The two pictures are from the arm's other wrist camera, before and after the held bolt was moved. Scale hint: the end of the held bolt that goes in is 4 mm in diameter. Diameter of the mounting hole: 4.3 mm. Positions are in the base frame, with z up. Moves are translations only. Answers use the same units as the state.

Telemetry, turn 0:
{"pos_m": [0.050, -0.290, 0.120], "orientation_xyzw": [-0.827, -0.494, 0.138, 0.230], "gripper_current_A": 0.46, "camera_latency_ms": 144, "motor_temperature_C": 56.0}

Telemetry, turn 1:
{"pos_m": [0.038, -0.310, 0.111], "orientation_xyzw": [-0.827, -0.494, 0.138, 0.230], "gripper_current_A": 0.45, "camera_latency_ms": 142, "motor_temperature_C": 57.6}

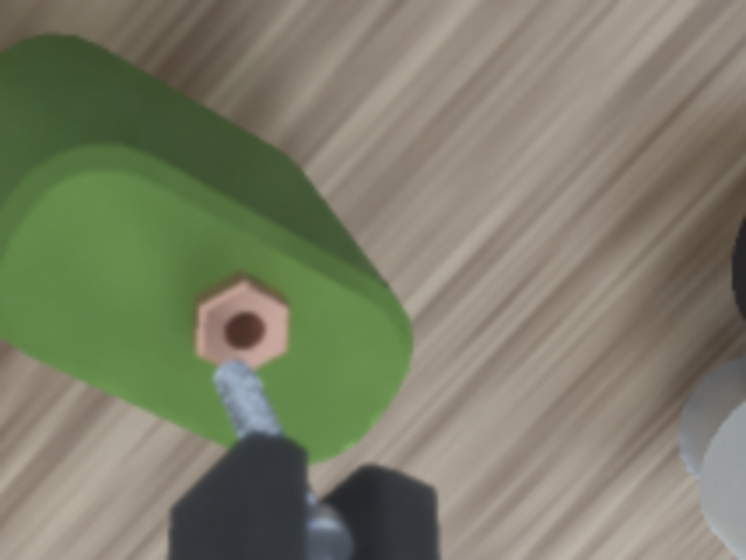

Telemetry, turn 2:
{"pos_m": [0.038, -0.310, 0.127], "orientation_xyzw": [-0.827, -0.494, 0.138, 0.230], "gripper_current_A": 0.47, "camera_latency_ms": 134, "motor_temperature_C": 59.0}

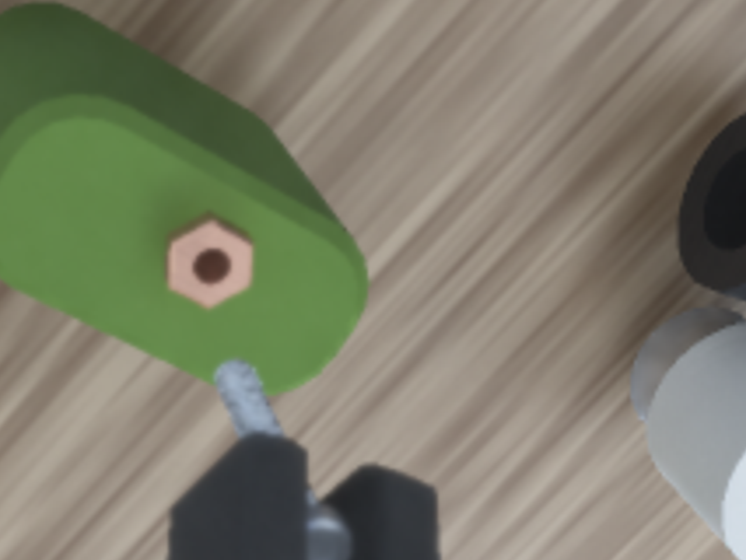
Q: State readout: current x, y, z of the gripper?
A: [0.038, -0.310, 0.127]

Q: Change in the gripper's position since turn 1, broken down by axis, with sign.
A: [0.000, 0.000, 0.016]

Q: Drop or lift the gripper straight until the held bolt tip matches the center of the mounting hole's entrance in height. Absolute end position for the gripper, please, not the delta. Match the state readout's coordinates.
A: [0.038, -0.310, 0.108]

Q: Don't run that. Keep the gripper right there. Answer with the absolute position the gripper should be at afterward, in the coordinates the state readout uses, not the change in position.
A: [0.038, -0.310, 0.127]
